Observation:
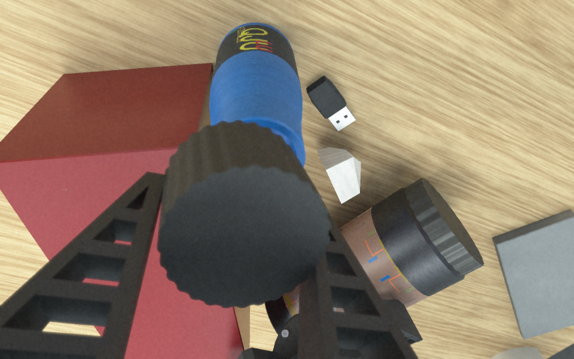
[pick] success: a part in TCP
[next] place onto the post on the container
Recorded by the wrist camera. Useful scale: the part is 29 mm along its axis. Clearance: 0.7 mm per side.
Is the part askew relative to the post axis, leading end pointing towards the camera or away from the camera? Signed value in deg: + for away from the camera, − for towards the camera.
11
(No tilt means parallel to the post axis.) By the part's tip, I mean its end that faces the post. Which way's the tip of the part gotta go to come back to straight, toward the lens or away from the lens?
Toward
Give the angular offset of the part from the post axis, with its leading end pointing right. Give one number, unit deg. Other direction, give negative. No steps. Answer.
-8
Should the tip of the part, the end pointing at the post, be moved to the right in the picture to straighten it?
Yes
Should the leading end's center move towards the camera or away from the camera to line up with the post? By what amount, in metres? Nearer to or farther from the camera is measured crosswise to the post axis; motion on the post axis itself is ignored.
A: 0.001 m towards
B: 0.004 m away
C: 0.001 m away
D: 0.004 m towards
B
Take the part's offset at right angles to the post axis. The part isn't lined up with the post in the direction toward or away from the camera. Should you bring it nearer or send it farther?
Farther
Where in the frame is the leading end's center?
(234, 184)
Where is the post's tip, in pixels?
(257, 160)
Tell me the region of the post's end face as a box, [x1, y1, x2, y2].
[209, 119, 303, 195]
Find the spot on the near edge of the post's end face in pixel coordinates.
(258, 119)
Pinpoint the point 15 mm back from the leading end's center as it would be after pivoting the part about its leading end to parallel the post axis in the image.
(232, 220)
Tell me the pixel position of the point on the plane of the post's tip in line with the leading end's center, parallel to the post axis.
(236, 150)
